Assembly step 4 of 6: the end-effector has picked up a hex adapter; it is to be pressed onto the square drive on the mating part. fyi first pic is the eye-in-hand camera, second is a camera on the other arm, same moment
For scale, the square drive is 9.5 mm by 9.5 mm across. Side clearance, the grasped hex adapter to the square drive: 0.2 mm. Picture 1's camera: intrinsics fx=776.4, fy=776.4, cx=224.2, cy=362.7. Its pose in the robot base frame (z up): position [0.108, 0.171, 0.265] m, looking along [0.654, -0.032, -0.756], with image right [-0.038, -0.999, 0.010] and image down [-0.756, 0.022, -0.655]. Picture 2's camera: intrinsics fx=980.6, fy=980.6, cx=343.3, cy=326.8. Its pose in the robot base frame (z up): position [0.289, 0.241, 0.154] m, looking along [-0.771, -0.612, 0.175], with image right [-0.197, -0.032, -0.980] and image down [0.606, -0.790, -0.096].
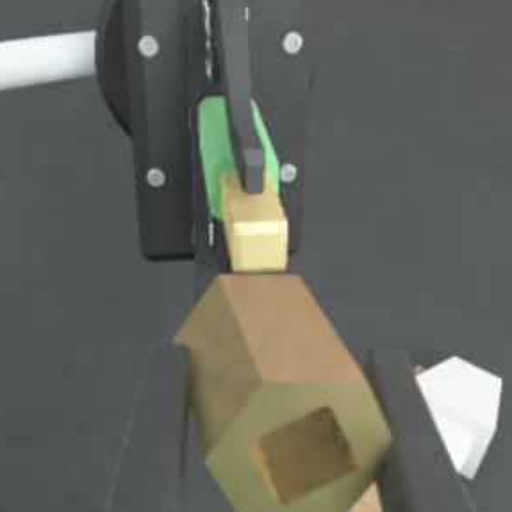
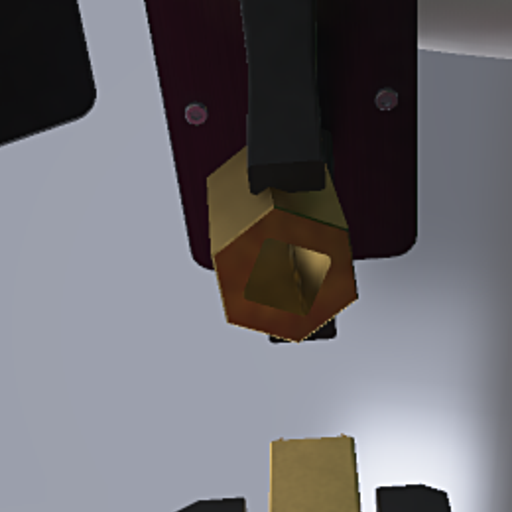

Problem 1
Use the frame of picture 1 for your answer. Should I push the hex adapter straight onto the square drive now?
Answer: Not yet. Swing the hex adapter's rear end 6 deg left and 4 deg away from the camera, pivoting on its leading end. Roll it 25 deg clockwise, as seen from its rear end. Shift the hex adapter 4.4 mm right and 3.5 mm away from the camera. Then slide it straight on.
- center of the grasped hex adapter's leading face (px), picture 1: (251, 337)
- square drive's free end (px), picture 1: (260, 251)
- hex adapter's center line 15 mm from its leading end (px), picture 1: (275, 392)
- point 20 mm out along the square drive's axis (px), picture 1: (276, 308)
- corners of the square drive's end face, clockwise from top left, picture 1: (238, 231), (283, 229), (282, 270), (238, 272)
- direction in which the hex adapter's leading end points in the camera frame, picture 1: [-0.17, -0.48, 0.86]
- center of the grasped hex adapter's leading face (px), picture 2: (286, 278)
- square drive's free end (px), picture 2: (313, 460)
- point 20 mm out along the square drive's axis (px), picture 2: (308, 356)
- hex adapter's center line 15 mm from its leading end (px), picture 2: (277, 233)
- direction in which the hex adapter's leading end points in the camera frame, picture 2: [0.14, 0.50, -0.86]
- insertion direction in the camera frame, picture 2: [0.06, 0.58, -0.81]
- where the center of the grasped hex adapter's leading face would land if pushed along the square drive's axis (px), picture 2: (289, 428)
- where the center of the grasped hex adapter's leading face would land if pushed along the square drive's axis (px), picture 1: (231, 239)
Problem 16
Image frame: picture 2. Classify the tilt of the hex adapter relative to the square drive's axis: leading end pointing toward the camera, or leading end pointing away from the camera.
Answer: toward
